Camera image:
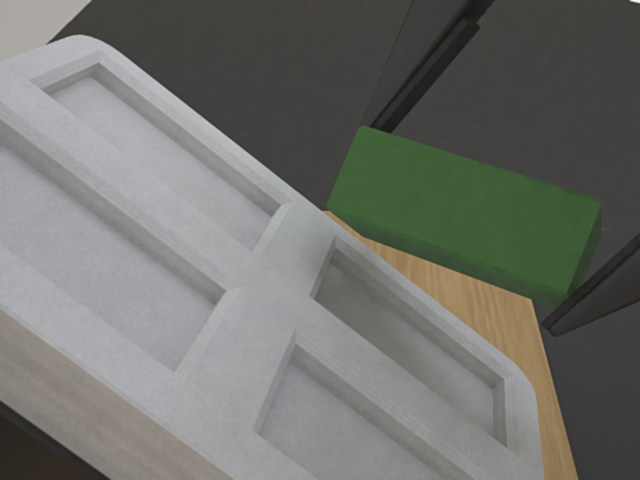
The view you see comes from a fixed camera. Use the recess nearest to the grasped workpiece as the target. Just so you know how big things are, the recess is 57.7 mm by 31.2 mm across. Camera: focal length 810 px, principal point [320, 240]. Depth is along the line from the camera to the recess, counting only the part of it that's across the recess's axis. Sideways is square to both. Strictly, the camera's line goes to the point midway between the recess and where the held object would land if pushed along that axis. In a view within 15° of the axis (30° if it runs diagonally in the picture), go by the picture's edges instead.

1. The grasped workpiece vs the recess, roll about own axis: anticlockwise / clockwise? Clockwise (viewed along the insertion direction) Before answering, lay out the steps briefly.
Across its leading end, its midline runs from [347, 224] to [564, 304]
Matched to the recess, that would run from [342, 217] to [555, 307]
So it's rolled about 26° clockwise
So: clockwise

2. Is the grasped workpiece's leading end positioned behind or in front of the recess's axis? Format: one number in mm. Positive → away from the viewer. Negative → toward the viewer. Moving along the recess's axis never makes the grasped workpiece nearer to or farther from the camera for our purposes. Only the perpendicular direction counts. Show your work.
Leading end at [449, 262], recess at [421, 339]
Gap along the axis ≈ 21.0 mm
Pushed straight in, it lands at [392, 321]
Its miss has a component of 8.4 px toward the viewer
Scale that way ≈ 1.76 px/mm
Offset = 8.4 / 1.76 = 4.8 mm
So: -4.8

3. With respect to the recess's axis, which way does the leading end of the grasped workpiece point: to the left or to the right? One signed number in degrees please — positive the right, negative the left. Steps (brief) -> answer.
Leading end at [449, 262]
20 mm back along its center line: [481, 183]
If it were straight, that would be at [509, 201]
The difference has a component of 34.3 px to the left
At about 4.45 px/mm, that's 34.3 / 4.45 = 7.7 mm
Its tail end leans asin(7.7 / 20) = 23° that way, so its leading end points to the right
So: 23

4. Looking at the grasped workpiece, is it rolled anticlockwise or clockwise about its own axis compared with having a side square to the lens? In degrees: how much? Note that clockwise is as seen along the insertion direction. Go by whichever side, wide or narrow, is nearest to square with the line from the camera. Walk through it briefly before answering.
Across its leading end, its midline runs from [347, 224] to [564, 304]
Square to the camera, that would run from [342, 219] to [562, 307]
So it's rolled about 13° clockwise
So: 13° clockwise

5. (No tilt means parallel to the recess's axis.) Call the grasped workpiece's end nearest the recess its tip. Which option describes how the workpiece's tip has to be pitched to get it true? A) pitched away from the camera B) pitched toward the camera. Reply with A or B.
A

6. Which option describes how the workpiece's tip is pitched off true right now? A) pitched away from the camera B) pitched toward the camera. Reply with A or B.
B

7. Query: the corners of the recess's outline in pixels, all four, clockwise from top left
[340, 242], [509, 374], [513, 447], [317, 297]

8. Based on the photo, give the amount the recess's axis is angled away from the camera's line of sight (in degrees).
65

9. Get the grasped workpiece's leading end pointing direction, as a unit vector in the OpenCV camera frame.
[-0.38, 0.92, -0.07]
